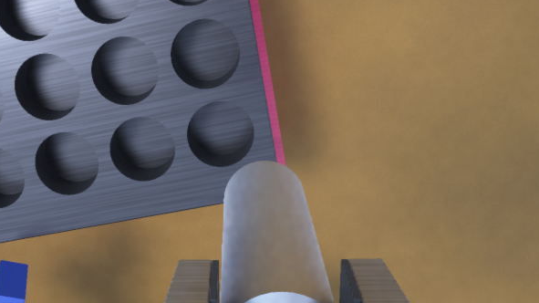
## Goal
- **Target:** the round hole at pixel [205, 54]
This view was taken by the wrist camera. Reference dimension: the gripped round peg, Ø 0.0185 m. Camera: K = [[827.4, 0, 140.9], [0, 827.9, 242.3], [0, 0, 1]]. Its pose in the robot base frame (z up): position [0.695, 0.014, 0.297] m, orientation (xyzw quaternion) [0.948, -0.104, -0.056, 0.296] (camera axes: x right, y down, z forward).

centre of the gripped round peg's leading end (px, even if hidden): [263, 197]
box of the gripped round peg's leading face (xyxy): [230, 165, 297, 228]
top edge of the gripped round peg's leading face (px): [265, 165]
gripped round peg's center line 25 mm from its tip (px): [267, 233]
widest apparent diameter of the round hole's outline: 70 px
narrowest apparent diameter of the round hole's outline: 69 px
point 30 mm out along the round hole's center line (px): [201, 68]
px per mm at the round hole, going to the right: 3.1
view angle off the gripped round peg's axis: 17°
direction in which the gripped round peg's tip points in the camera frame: [0.10, -0.34, 0.93]

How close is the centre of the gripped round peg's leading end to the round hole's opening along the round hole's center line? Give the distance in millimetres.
Unclear from nearly end-on: about 79 to 107 mm. A side view would help.
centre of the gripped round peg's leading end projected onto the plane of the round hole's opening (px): [255, 123]

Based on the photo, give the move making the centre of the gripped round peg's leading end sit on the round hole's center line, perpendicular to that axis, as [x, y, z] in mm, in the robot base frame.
[-12.0, 24.1, -6.5]

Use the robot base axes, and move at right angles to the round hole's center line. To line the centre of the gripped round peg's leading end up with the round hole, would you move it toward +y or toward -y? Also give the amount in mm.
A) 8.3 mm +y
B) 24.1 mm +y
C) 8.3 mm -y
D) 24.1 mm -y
B

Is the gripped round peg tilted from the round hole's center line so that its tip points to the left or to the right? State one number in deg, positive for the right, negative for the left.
0

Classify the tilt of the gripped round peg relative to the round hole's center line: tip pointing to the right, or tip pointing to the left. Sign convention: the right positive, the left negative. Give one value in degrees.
0

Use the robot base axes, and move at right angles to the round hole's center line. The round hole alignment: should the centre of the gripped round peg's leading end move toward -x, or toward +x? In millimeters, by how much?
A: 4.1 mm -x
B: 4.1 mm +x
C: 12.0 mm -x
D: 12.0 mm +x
C

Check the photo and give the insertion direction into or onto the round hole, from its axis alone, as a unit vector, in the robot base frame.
[0.00, -0.26, -0.97]

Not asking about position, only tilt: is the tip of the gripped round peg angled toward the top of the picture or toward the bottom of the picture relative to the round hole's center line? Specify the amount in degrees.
0°

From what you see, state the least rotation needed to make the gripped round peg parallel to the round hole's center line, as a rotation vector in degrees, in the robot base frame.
[0, 0, 0]

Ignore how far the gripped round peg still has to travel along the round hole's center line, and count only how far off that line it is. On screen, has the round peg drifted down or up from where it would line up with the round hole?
Down

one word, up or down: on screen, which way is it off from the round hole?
down

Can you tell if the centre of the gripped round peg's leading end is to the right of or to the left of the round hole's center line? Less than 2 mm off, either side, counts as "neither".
right

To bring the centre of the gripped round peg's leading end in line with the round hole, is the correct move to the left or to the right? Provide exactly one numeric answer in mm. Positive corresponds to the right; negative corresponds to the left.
-17.0
